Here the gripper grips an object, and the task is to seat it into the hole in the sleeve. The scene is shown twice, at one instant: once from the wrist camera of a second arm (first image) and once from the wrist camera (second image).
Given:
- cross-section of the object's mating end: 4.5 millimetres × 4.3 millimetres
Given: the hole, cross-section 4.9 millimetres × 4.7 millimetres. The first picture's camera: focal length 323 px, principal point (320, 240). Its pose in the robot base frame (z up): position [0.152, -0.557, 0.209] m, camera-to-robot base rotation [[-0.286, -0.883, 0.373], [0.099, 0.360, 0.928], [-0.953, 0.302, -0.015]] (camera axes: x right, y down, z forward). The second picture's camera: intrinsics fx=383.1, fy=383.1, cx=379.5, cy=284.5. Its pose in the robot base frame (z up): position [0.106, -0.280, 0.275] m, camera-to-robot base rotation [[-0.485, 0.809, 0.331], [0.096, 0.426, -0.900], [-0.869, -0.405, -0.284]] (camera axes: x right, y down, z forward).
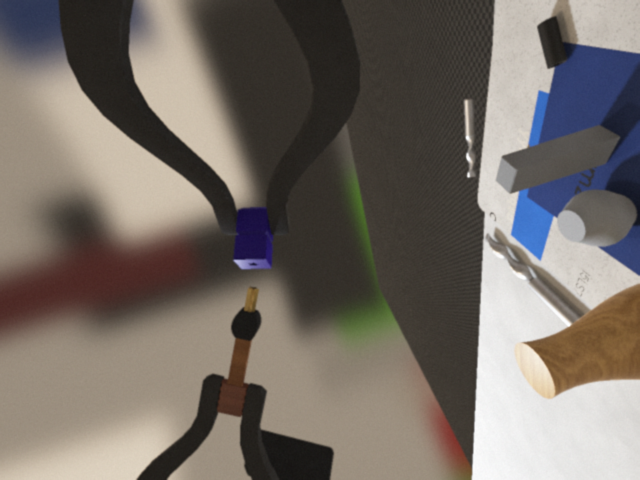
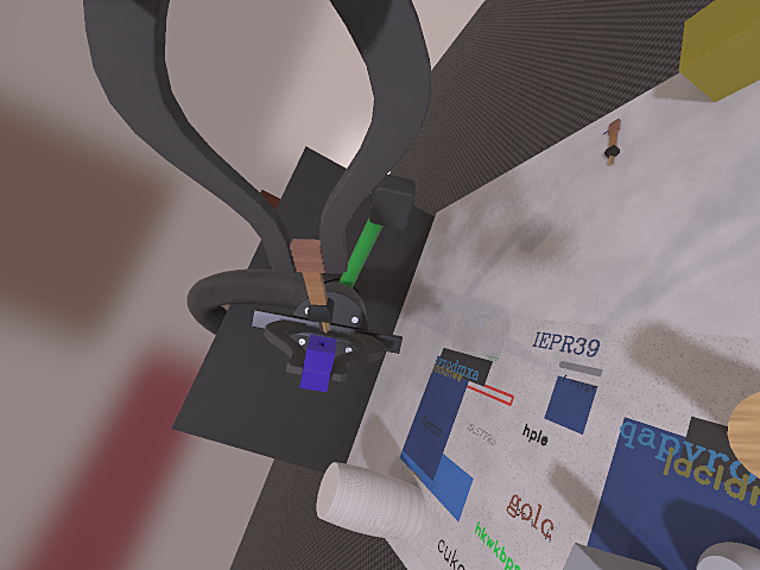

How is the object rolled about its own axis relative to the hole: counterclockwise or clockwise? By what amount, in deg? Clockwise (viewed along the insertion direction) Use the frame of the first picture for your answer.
Unclear from this view: somewhere between 26° clockwise and 16° counterclockwise. I'd look again from closer, or from another side.
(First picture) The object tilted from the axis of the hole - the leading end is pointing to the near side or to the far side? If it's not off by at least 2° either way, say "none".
Near side
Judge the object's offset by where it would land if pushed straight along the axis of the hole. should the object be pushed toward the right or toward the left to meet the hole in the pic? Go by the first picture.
toward the left
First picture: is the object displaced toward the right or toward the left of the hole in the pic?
toward the right
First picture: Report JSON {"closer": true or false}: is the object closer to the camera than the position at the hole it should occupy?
{"closer": false}
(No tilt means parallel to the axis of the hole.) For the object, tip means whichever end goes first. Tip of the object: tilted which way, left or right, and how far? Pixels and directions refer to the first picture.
7° to the right
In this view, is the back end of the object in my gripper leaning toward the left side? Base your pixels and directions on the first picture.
Yes
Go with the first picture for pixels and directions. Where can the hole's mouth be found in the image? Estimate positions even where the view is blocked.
(253, 264)
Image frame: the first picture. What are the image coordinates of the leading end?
(253, 288)
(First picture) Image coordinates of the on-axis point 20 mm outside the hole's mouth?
(250, 313)
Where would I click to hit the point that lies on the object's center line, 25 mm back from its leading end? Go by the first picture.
(242, 345)
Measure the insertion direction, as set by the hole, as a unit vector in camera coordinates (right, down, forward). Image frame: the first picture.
[-0.01, -0.93, 0.36]
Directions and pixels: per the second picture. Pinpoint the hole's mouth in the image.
(322, 343)
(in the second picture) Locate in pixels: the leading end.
(325, 329)
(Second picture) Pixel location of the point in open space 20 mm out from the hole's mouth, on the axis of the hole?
(329, 307)
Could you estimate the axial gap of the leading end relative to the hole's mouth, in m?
0.009 m
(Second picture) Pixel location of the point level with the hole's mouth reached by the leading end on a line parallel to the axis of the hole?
(322, 346)
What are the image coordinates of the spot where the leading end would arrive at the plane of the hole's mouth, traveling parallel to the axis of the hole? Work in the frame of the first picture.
(254, 265)
